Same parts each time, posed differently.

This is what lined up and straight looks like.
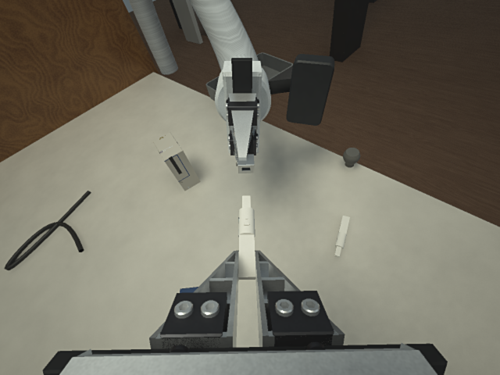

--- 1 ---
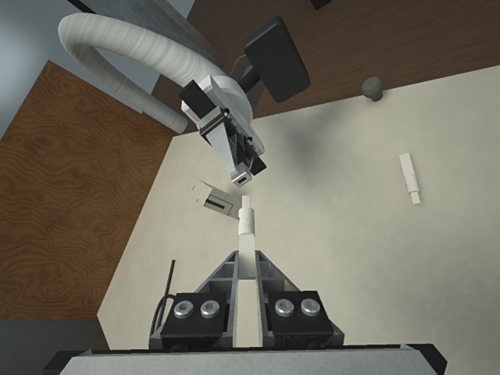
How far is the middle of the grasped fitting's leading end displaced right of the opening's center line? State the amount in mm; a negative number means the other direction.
0.1

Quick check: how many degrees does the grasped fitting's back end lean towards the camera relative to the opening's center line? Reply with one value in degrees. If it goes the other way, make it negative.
-4

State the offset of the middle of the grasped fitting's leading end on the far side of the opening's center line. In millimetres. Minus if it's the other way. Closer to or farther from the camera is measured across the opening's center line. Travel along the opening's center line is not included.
3.3

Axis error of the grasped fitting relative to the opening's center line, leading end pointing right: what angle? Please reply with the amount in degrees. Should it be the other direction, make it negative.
10
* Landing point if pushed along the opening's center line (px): (243, 184)
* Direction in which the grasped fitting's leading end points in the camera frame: [-0.02, -0.72, 0.69]
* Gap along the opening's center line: 12.4 mm

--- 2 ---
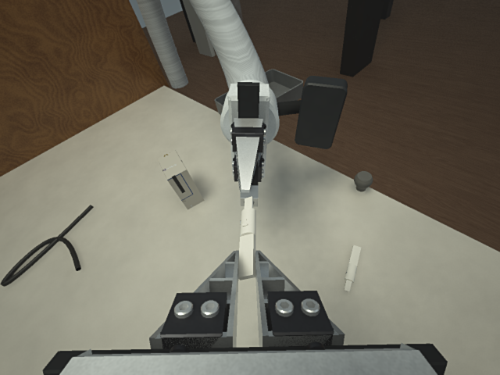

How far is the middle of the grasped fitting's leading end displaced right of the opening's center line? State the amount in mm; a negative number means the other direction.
-0.1

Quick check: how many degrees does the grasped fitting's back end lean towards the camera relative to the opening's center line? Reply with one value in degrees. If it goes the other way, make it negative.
0

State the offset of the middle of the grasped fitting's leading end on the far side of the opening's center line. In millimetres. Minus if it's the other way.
-4.1

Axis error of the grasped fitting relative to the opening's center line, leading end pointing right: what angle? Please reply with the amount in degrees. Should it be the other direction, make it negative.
0
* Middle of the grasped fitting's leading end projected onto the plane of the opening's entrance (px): (249, 198)
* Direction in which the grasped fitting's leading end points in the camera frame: [0.02, -0.69, 0.72]
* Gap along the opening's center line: 0.2 mm
